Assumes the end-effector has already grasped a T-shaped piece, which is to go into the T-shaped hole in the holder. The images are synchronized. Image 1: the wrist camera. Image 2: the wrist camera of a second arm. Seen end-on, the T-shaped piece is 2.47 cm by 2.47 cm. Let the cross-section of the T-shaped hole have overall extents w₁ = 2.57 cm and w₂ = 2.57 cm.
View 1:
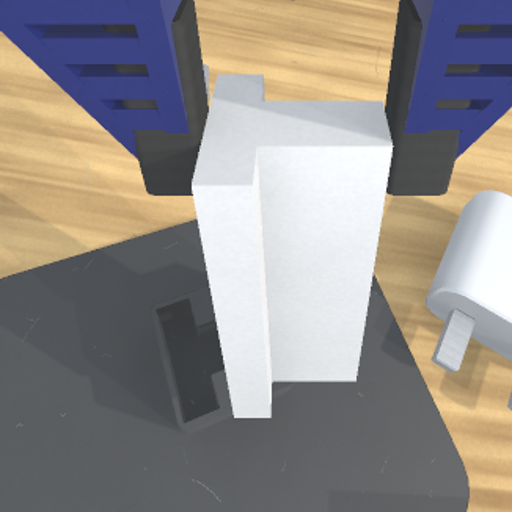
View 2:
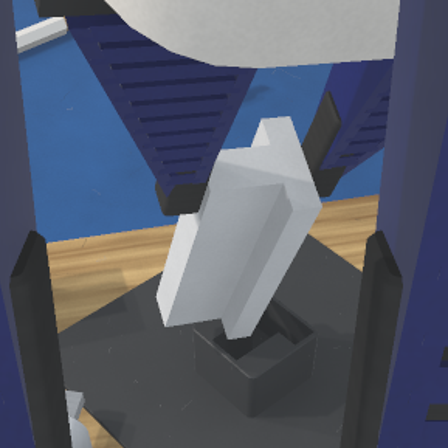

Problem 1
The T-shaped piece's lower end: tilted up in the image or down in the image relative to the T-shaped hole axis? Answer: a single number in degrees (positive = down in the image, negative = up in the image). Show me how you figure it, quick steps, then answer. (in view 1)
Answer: Lower end at (296, 357)
50 mm back along its center line: (296, 194)
If it were straight, that would be at (347, 295)
The difference has a component of 106.3 px up in the image
At about 6.66 px/mm, that's 106.3 / 6.66 = 16.0 mm
Its back end leans asin(16.0 / 50) = 19° that way, so its lower end points down in the image
So: 19

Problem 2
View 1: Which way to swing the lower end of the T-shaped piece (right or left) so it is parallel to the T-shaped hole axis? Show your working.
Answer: Lower end at (296, 357)
50 mm back along its center line: (296, 194)
If it were straight, that would be at (347, 295)
The difference has a component of 43.7 px left
At about 6.9 px/mm, that's 43.7 / 6.9 = 6.3 mm
Its back end leans asin(6.3 / 50) = 7° that way, so its lower end points right
So: left

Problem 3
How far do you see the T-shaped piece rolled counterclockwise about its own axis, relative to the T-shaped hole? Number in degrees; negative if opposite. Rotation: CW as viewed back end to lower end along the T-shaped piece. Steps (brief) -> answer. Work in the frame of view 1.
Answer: Across its lower end, its midline runs from (239, 357) to (353, 357)
Matched to the T-shaped hole, that would run from (242, 379) to (347, 336)
So it's rolled about 23° clockwise
So: -23

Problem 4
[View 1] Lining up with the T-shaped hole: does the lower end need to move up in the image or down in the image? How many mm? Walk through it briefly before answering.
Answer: Lower end at (296, 357), T-shaped hole at (223, 342)
Gap along the axis ≈ 11.3 mm
Pushed straight in, it lands at (290, 365)
Its miss has a component of 21.1 px down in the image
Scale that way ≈ 4.56 px/mm
Offset = 21.1 / 4.56 = 4.6 mm
So: up, 4.6 mm
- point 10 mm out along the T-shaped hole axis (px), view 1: (223, 334)
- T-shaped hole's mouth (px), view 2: (255, 329)
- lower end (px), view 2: (200, 305)
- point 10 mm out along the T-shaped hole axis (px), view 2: (256, 306)
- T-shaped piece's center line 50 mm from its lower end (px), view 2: (241, 203)
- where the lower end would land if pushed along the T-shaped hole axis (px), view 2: (201, 331)
